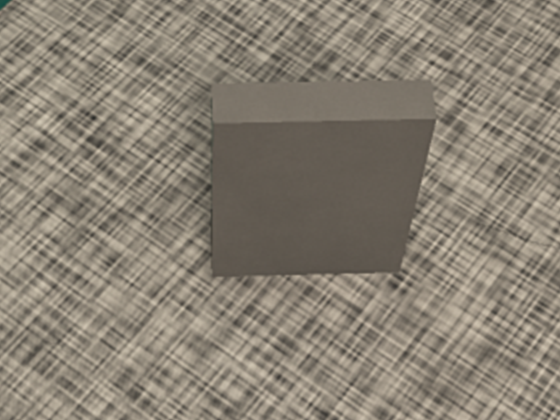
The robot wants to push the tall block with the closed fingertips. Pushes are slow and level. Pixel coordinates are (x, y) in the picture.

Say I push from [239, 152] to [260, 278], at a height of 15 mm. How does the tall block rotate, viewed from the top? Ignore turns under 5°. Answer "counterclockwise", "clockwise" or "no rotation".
counterclockwise
